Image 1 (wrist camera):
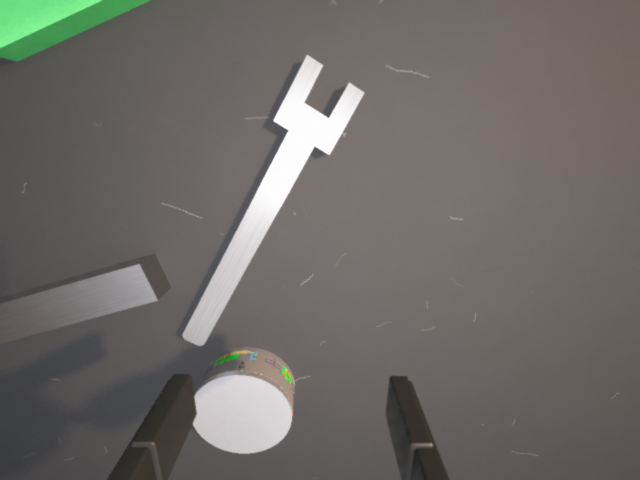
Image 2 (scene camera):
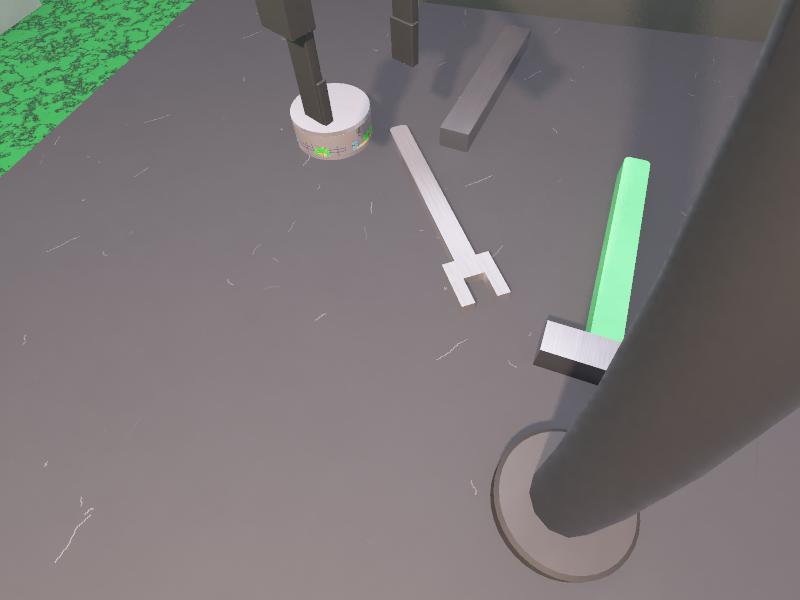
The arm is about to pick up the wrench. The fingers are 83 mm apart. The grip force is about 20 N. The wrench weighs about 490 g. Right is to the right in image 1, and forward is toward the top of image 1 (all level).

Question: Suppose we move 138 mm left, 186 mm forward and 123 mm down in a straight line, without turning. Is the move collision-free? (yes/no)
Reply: no
